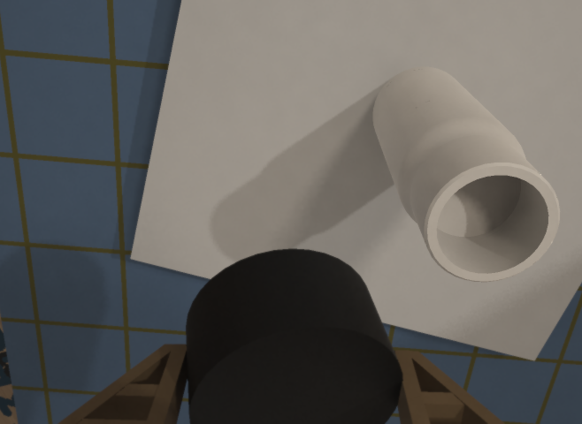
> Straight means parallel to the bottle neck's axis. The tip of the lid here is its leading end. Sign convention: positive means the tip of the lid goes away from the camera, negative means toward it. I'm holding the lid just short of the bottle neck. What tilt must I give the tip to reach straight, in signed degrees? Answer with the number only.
12

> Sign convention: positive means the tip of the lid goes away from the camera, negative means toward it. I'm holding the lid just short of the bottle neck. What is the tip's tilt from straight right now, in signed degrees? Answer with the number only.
-12

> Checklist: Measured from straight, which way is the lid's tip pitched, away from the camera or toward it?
The tip is pitched 12° toward the camera.

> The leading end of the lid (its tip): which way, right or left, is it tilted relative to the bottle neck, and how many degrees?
Left, 8°

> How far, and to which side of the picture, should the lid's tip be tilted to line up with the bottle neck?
8° to the right

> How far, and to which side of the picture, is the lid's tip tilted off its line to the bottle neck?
8° to the left

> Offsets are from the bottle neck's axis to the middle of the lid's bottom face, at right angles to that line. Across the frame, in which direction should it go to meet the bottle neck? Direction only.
right

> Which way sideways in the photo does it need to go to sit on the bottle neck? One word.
right
